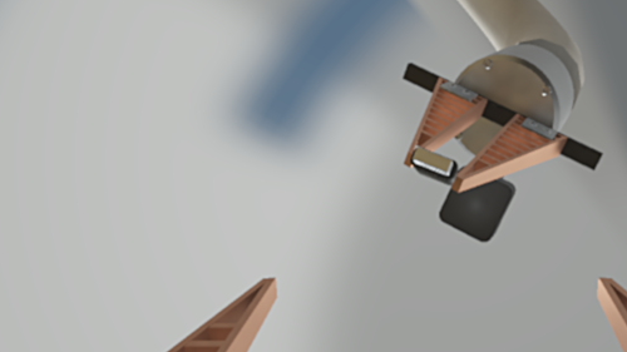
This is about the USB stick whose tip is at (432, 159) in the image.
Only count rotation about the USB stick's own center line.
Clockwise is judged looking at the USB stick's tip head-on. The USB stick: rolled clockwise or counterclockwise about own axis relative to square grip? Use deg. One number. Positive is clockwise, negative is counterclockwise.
-6

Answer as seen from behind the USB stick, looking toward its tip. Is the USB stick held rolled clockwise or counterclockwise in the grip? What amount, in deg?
clockwise, 6°
